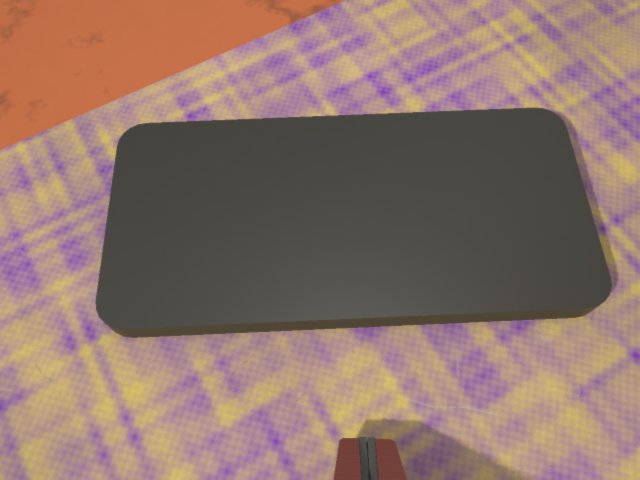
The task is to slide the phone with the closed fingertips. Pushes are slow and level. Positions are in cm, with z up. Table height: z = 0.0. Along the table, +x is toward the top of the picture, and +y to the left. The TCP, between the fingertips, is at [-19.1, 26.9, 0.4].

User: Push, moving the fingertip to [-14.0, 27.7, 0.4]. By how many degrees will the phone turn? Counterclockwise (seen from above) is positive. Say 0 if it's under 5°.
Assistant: -7

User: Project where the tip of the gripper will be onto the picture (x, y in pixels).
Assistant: [331, 259]

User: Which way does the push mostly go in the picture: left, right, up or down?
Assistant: up
